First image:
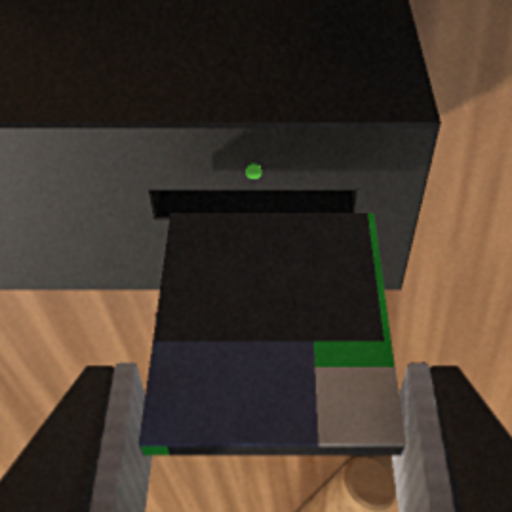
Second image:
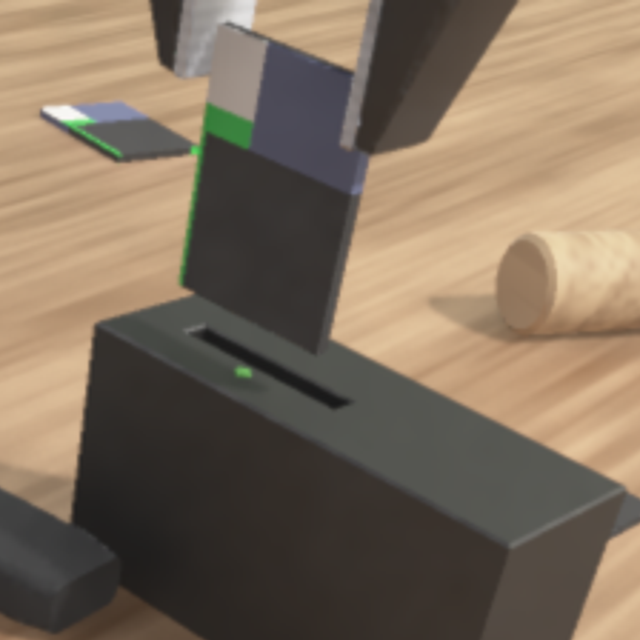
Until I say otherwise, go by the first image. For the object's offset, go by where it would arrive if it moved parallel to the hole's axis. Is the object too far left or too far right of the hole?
right

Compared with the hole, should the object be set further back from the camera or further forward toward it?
Further back

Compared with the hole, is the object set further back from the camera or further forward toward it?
Further forward
